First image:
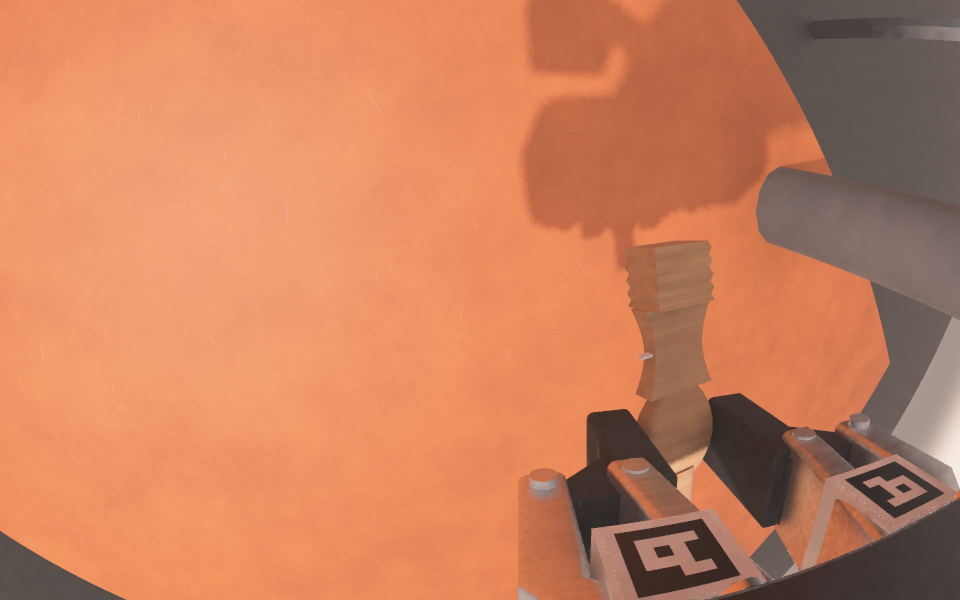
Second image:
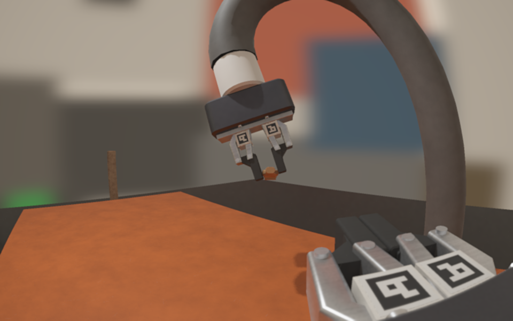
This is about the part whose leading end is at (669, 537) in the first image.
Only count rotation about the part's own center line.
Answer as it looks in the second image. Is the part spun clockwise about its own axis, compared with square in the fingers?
yes
